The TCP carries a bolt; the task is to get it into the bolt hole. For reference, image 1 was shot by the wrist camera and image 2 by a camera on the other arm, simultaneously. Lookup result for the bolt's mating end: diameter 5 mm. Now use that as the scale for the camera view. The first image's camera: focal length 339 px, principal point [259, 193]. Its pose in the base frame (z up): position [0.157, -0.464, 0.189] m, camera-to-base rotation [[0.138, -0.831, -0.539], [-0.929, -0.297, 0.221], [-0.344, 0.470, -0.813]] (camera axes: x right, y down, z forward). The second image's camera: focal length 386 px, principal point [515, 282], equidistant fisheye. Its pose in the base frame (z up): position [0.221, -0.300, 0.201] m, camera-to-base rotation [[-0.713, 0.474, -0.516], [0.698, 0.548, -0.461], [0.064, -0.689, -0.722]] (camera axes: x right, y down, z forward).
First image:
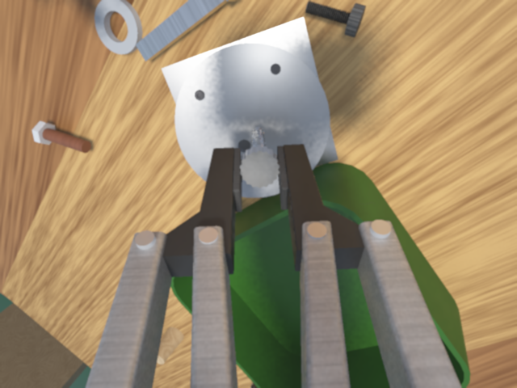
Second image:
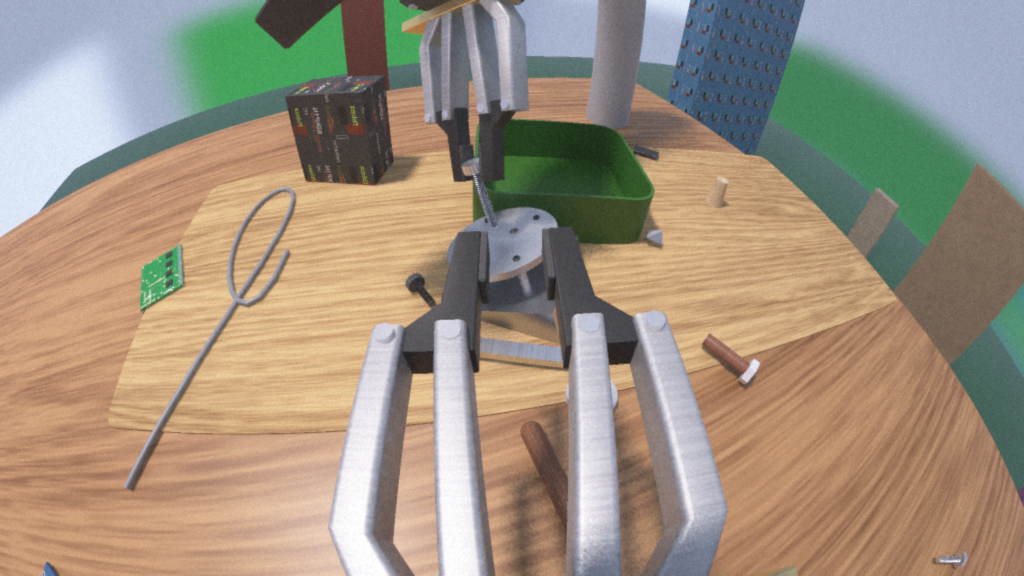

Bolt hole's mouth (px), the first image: [244, 146]
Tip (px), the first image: [257, 132]
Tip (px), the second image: [494, 226]
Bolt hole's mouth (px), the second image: [513, 230]
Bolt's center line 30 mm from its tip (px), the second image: [477, 178]
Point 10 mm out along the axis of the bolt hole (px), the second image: [509, 216]
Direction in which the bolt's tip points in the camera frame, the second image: [0.26, 0.78, 0.57]
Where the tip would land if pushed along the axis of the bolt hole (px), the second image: [498, 237]
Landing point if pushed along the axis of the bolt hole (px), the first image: [258, 128]

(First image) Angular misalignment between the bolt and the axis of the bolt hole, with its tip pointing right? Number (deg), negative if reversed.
-2

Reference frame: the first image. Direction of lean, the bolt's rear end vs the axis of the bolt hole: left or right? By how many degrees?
Right, 2°

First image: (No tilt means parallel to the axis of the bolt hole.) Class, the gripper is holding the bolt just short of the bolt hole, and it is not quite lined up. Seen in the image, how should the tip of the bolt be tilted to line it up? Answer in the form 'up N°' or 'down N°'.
down 3°

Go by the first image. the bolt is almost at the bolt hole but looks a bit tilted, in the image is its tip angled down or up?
its tip is angled up.

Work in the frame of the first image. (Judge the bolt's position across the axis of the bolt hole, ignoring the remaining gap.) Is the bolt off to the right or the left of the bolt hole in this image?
The right

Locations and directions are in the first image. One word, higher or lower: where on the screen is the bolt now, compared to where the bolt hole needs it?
higher

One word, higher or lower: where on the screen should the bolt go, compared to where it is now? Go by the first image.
lower
